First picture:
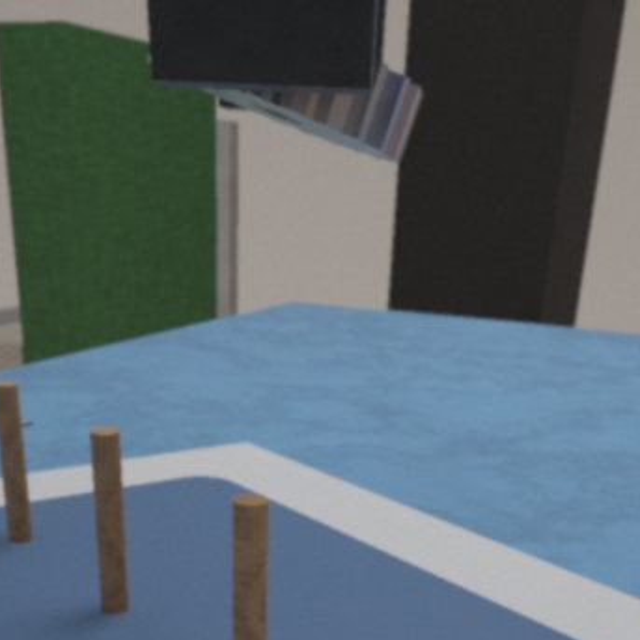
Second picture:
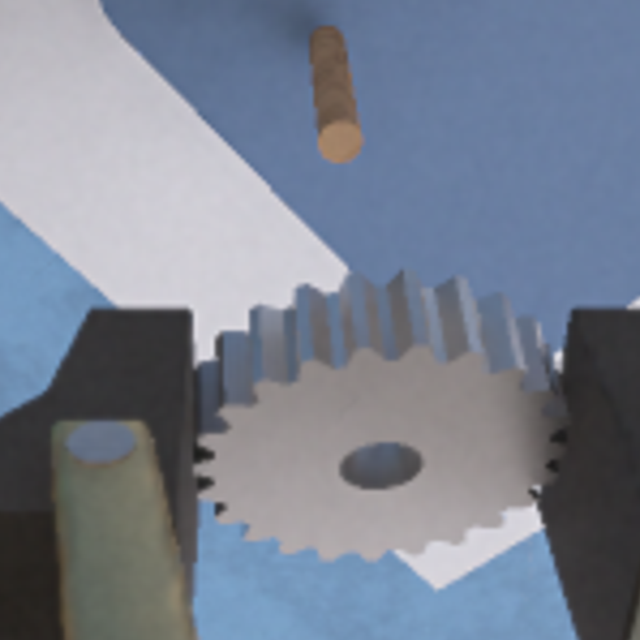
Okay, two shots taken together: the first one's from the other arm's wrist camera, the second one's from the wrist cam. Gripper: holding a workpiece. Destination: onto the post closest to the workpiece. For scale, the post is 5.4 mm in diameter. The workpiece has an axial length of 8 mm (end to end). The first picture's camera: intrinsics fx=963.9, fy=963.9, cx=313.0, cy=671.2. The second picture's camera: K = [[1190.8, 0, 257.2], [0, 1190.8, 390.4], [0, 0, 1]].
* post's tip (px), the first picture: [250, 499]
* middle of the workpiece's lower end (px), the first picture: [276, 114]
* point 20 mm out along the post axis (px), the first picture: [252, 358]
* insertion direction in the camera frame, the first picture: [-0.04, 0.89, 0.46]
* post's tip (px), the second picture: [340, 142]
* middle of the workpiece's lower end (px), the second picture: [371, 394]
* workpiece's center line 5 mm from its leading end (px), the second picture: [377, 439]
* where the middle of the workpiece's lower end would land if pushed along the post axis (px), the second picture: [340, 162]
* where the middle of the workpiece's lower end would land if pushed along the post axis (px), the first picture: [268, 500]
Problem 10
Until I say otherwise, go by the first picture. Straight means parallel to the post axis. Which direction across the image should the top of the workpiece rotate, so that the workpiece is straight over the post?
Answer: Left
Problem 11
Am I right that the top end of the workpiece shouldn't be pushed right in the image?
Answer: Yes
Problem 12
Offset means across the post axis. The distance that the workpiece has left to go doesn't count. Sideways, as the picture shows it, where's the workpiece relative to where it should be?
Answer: Too far right
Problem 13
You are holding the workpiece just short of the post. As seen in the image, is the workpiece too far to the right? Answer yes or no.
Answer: Yes
